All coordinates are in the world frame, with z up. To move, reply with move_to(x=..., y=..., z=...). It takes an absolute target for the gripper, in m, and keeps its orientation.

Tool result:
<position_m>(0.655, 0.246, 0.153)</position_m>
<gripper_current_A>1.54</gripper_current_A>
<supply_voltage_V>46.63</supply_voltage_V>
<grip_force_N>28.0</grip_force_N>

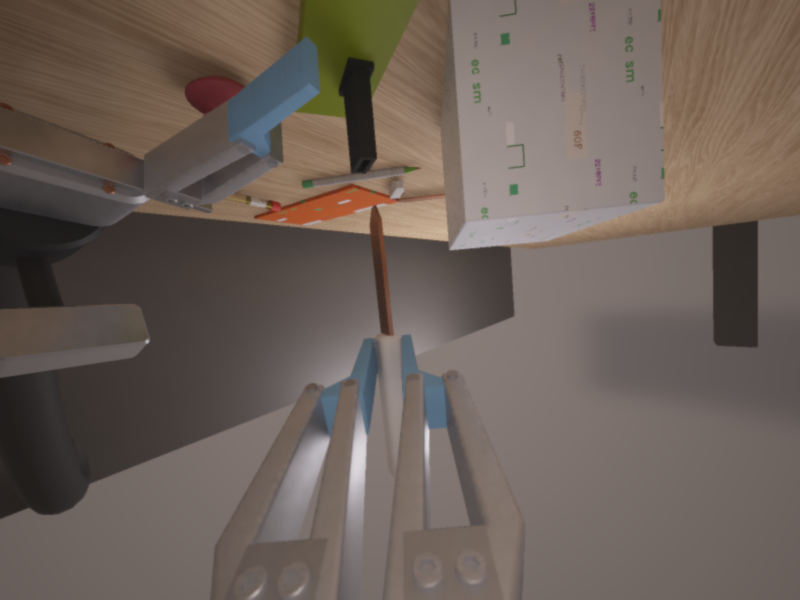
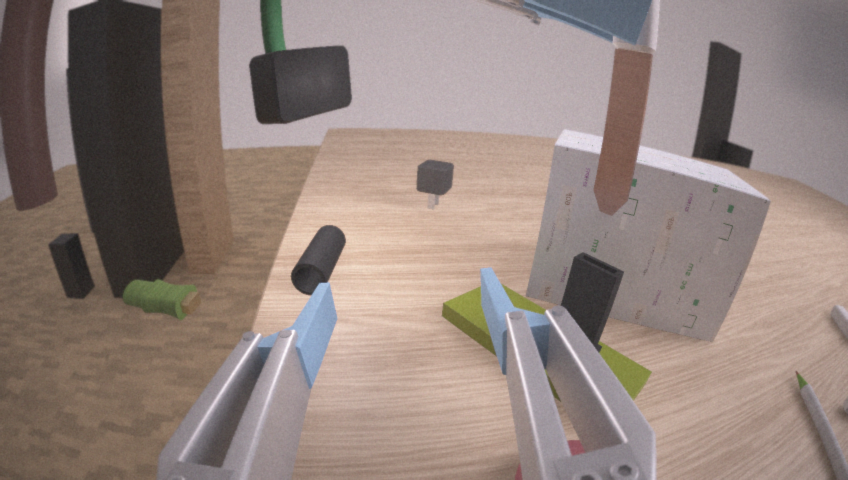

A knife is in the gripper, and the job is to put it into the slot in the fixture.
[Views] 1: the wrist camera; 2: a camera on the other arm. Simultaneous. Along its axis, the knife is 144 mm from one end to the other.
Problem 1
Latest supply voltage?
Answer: 46.63 V

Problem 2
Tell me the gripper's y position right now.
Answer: 0.246
